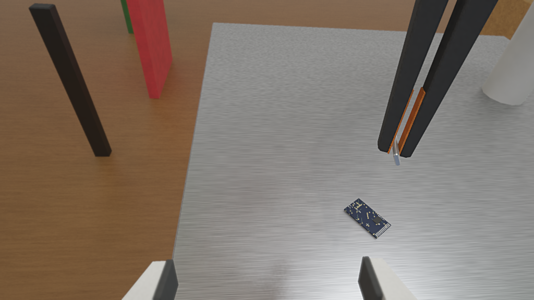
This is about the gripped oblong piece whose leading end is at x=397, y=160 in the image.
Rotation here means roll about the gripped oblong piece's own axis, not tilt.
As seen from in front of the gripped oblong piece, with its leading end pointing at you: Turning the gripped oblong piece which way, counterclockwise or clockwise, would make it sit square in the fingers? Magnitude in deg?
clockwise, 30°
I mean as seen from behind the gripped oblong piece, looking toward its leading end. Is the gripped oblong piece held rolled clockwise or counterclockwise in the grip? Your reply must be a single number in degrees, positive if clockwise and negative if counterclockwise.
30
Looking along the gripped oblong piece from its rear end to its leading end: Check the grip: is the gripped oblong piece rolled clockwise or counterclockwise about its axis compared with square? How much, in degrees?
clockwise, 30°
